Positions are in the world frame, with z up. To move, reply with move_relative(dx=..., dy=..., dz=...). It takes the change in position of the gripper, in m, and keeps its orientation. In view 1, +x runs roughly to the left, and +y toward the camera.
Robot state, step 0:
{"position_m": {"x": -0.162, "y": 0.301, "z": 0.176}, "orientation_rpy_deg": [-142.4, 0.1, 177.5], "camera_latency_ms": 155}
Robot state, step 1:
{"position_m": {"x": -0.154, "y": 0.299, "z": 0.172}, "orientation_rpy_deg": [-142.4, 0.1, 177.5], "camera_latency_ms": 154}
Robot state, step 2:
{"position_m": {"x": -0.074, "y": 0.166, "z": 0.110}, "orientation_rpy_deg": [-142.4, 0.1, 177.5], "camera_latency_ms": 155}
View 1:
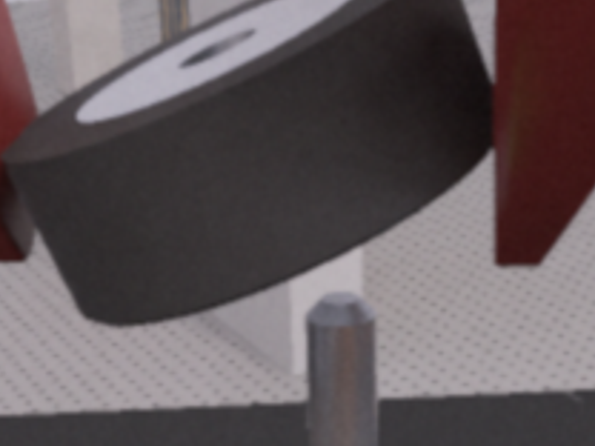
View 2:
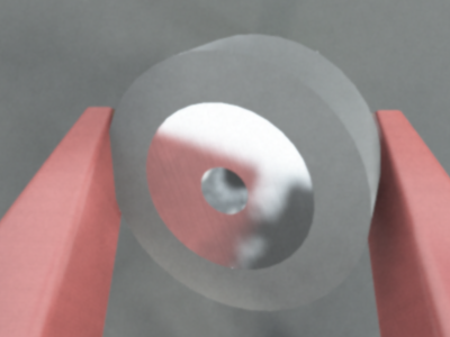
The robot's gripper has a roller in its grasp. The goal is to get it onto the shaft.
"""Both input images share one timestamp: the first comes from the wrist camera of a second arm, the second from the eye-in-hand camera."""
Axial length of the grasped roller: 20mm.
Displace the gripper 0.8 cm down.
move_relative(dx=0.000, dy=0.000, dz=-0.008)
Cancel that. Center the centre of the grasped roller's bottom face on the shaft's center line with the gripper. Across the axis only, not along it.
move_relative(dx=-0.006, dy=0.000, dz=0.000)
